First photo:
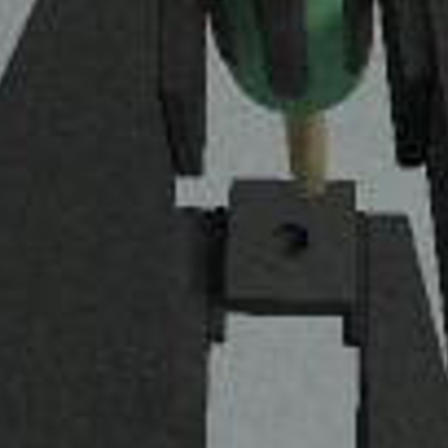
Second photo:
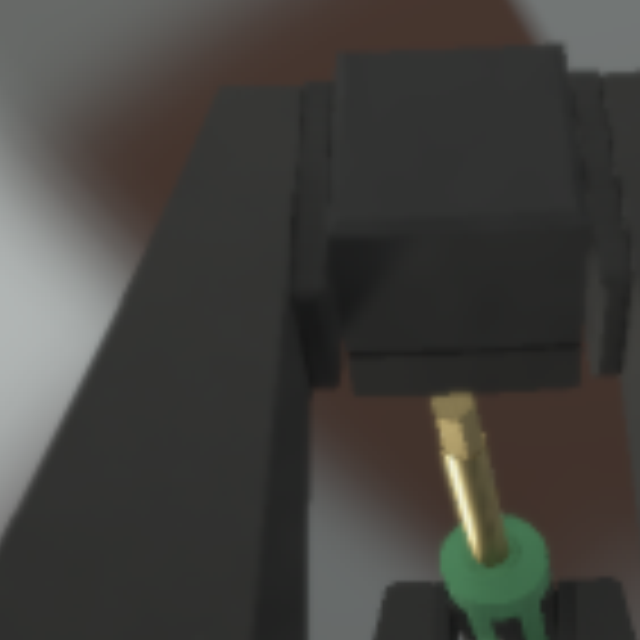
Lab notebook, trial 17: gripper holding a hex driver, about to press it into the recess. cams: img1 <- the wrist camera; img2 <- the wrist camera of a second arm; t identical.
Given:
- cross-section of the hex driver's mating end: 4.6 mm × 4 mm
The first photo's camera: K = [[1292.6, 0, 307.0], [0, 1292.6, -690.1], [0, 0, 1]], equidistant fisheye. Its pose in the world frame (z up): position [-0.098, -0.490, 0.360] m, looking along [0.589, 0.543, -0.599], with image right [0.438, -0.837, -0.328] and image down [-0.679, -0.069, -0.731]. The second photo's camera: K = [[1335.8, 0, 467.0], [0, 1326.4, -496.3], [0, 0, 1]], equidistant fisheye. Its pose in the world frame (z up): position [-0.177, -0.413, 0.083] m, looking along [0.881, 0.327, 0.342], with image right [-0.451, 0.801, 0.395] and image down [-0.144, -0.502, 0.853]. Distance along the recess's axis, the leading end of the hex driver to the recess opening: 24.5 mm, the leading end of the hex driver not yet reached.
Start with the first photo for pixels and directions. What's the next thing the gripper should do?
Swing the hex driver's back end 4° right and 3° down in the image, pivoting on its tip. Turn it 12° counterclockwise, as seen from its back end. Move the hex driver 1.4 mm left and 3.9 mm down in the image. Then guide it straight in.
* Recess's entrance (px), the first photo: (291, 239)
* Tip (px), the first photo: (310, 180)
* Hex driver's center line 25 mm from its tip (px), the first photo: (305, 124)
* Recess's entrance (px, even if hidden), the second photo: (462, 304)
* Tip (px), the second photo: (453, 403)
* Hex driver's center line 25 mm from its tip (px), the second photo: (476, 492)
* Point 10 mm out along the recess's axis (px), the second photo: (465, 362)
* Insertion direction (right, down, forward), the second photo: [-0.02, -0.93, -0.36]
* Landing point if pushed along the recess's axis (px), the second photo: (444, 270)
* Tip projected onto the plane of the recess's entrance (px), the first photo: (301, 214)
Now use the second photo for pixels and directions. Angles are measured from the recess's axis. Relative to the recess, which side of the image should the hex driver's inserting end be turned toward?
Right
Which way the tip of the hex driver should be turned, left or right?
It should be turned to the right.
